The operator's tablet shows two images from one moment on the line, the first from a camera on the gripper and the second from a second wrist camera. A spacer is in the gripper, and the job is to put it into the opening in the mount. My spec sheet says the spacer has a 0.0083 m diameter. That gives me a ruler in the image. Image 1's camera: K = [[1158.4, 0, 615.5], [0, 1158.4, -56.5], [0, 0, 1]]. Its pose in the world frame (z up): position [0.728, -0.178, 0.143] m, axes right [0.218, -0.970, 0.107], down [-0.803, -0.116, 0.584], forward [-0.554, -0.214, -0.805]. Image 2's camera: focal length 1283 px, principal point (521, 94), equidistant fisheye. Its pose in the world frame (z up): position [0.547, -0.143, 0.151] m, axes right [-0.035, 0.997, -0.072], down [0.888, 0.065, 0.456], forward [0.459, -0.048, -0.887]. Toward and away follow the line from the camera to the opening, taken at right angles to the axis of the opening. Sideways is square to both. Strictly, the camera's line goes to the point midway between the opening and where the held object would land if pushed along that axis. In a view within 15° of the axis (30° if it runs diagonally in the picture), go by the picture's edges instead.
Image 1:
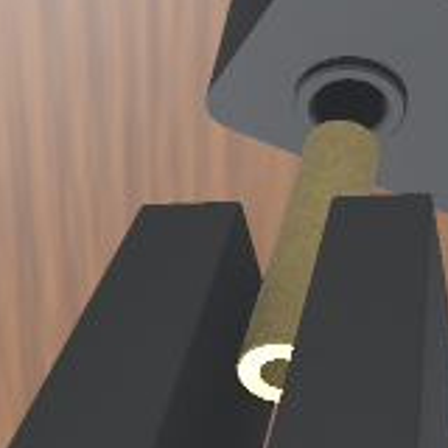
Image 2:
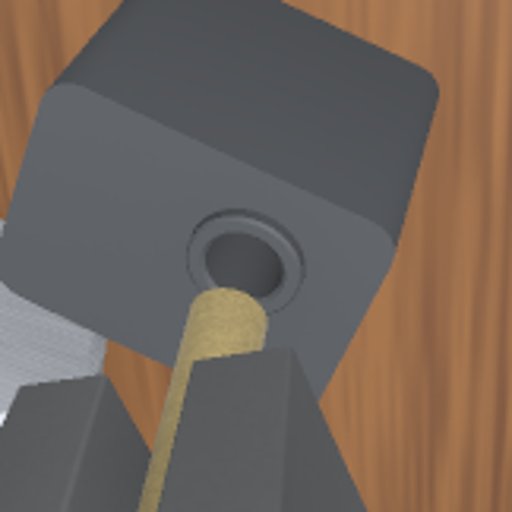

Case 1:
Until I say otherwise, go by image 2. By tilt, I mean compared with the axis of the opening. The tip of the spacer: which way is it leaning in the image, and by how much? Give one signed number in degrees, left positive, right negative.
7°
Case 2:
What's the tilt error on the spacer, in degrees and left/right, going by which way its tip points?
7° left
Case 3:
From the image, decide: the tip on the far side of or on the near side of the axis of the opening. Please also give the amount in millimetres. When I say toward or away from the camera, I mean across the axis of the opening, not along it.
1 mm to the far side
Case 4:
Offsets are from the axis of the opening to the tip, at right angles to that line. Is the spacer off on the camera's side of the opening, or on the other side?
the other side
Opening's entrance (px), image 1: (350, 109)
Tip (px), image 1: (342, 148)
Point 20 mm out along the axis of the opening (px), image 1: (335, 242)
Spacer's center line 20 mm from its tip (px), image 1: (306, 284)
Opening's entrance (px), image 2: (242, 269)
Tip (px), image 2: (228, 318)
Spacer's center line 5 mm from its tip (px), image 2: (220, 350)
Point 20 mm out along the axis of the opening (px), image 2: (192, 385)
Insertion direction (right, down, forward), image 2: [0.07, -0.46, 0.89]
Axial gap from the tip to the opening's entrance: 8 mm
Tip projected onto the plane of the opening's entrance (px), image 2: (246, 277)
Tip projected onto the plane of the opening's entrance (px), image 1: (348, 102)
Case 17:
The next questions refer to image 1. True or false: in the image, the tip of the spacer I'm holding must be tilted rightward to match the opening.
False
